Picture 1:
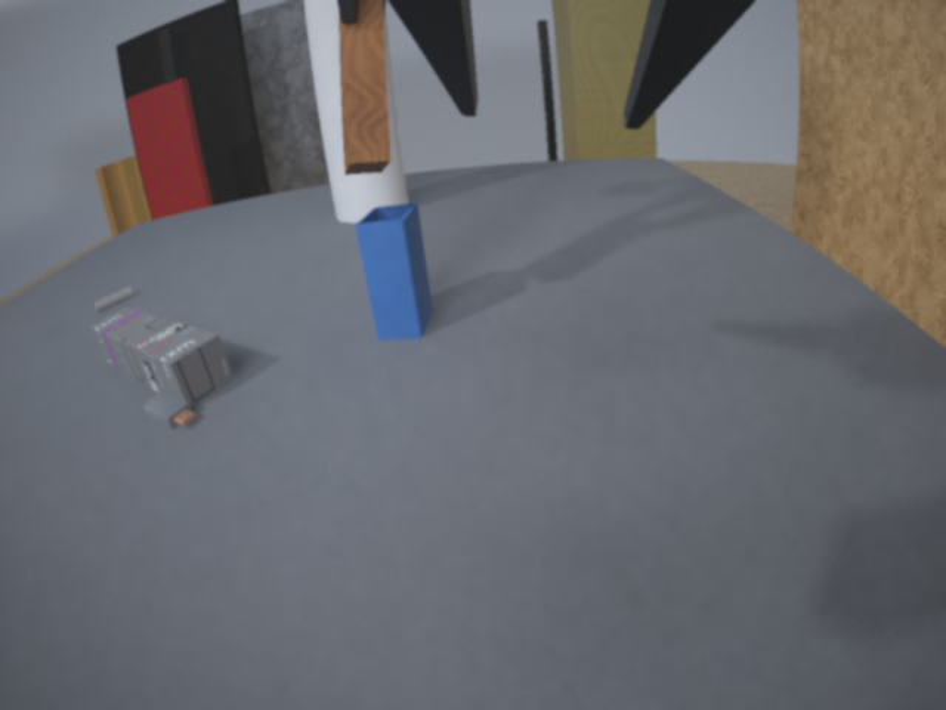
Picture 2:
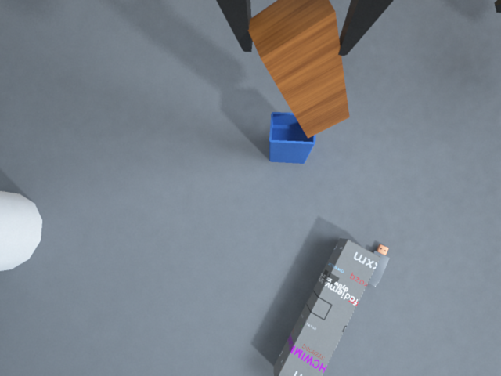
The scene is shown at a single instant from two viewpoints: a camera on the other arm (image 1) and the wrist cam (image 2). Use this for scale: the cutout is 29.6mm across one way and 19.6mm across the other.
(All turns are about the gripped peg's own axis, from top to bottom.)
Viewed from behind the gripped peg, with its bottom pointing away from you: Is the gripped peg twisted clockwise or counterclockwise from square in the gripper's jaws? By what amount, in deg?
Counterclockwise, 27 deg
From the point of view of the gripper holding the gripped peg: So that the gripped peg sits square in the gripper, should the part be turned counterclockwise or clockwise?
Clockwise
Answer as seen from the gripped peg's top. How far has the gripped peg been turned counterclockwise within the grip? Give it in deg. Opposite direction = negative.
27
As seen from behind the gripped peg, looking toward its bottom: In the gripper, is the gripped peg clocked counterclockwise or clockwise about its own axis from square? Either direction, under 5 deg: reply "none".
Counterclockwise
